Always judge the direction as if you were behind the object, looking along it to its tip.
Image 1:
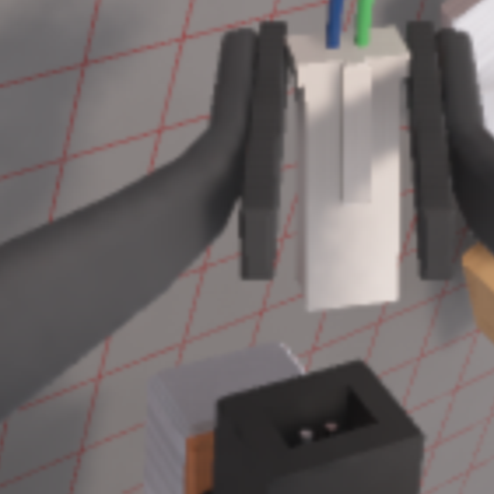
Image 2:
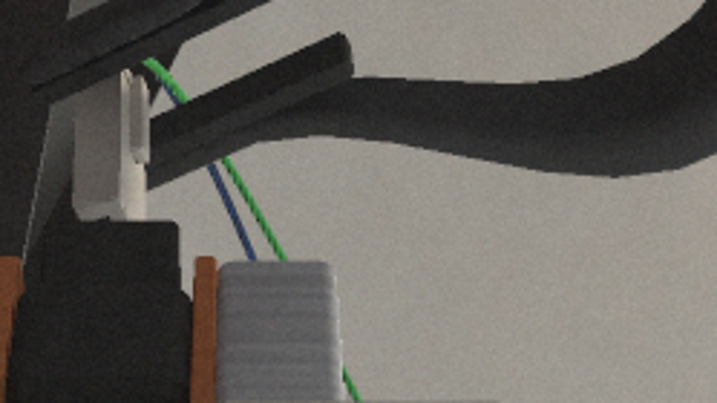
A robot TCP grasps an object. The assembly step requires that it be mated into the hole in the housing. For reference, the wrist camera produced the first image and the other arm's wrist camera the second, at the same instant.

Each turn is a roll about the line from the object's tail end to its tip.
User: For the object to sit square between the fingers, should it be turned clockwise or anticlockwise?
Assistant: clockwise

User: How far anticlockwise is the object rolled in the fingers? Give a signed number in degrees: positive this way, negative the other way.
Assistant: 12
